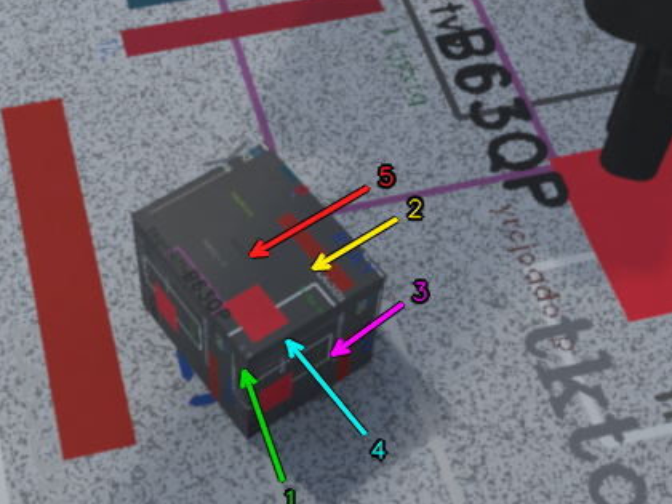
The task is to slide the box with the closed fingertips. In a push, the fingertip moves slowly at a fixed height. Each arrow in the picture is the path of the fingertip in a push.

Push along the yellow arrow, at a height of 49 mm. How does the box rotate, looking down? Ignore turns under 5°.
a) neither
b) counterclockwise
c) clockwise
c
